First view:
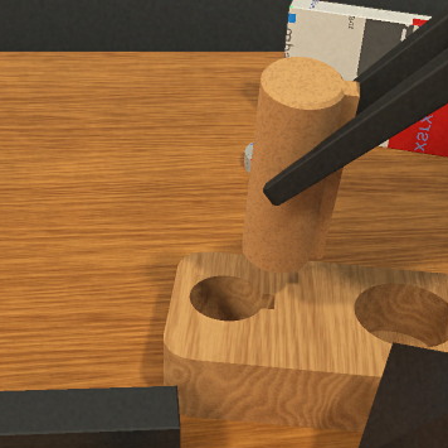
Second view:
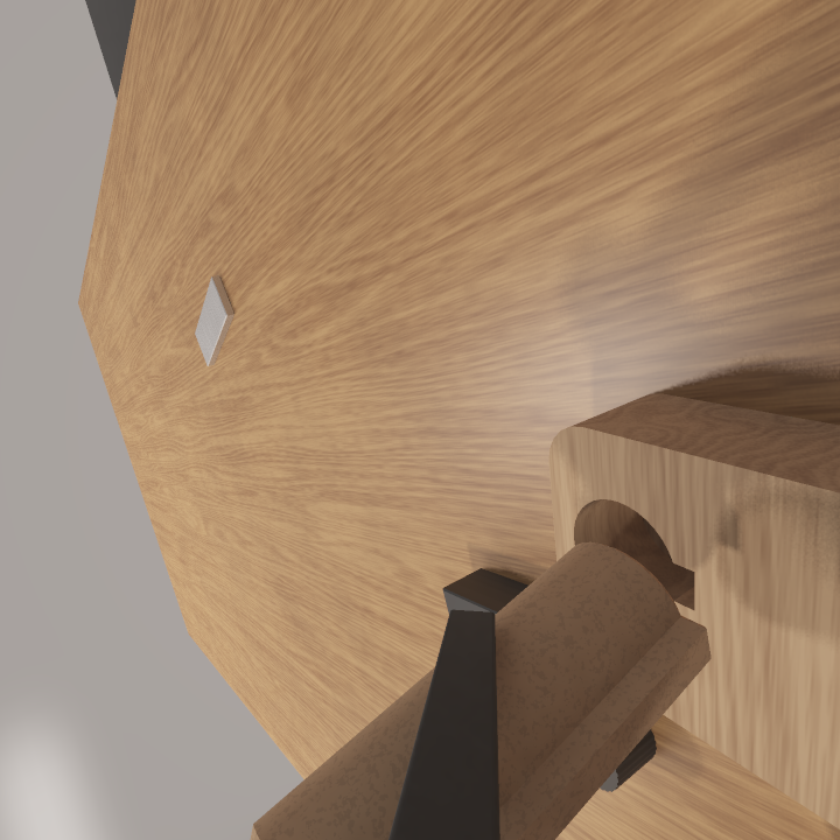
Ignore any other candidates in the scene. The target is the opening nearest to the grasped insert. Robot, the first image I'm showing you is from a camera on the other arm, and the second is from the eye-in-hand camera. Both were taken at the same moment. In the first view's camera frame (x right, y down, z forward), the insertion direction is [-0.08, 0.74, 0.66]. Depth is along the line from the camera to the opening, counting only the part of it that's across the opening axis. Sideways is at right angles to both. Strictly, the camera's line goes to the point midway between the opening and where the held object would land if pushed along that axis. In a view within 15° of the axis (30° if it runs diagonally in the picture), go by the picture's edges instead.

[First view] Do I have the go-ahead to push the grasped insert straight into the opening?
Not yet. Tilt the grasped insert's rear end 12 degrees away from the viewer, pivoting on its tip. Shift the grasped insert 17 mm to the left and 7 mm toward the viewer. Then push it straight in.
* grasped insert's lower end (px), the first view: (276, 249)
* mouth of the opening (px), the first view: (226, 297)
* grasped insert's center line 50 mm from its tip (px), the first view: (294, 137)
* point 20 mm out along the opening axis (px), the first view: (229, 252)
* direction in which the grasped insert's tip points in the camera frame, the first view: [-0.09, 0.59, 0.80]
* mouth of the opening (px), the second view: (621, 558)
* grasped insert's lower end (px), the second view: (626, 597)
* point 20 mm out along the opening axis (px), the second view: (557, 596)
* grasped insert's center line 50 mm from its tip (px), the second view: (417, 801)
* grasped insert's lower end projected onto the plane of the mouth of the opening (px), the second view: (688, 557)
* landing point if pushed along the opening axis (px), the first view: (271, 290)
